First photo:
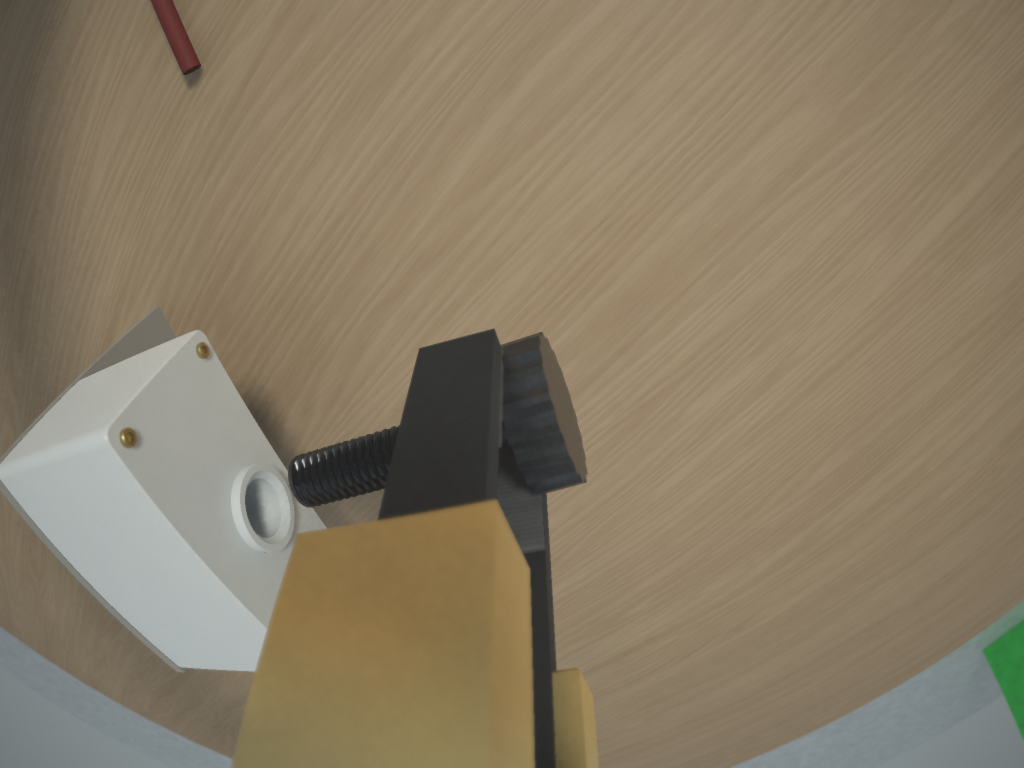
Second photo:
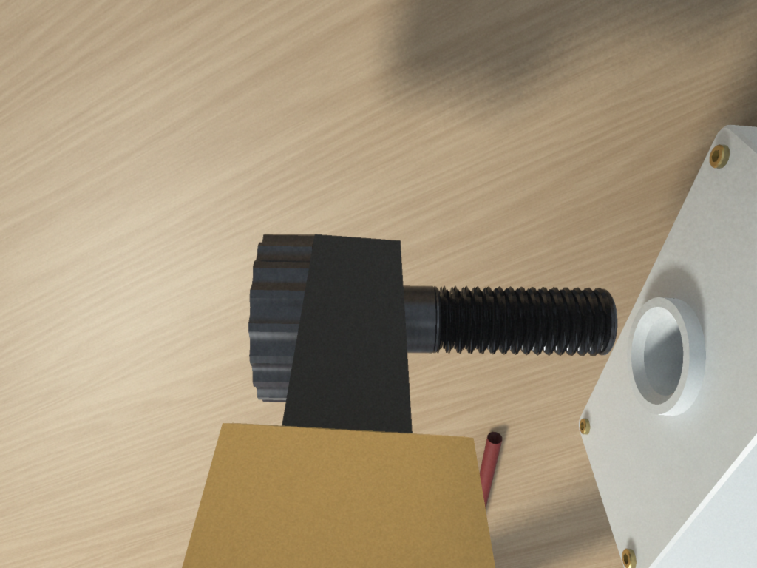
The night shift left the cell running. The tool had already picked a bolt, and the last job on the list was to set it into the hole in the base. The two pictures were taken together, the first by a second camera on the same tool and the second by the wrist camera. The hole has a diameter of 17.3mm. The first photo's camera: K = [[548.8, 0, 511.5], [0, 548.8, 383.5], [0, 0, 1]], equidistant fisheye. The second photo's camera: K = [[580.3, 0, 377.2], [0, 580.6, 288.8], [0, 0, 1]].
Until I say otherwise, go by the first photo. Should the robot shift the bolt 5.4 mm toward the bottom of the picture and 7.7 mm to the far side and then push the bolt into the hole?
No. That move goes the wrong way. Swing the bolt's rear end 3° toward the bottom of the picture and 3° to the far side, pivoting on its tip. Shift the bolt 5.4 mm toward the bottom of the picture and 7.7 mm to the near side. Then slide it straight in.
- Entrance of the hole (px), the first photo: (268, 507)
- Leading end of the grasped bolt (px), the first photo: (303, 481)
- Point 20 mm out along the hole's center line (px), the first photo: (326, 497)
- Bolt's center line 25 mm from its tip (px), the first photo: (375, 461)
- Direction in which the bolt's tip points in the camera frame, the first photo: [-0.94, 0.29, 0.20]
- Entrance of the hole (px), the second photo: (655, 355)
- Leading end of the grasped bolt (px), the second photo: (604, 321)
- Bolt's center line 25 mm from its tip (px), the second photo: (496, 320)
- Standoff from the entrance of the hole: 8.7 mm
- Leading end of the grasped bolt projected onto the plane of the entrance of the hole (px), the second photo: (641, 324)
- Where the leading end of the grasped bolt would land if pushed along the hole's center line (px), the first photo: (280, 486)

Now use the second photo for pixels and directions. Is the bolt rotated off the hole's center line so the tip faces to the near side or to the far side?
Near side

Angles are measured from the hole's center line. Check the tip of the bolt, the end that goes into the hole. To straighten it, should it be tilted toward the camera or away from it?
Away from it
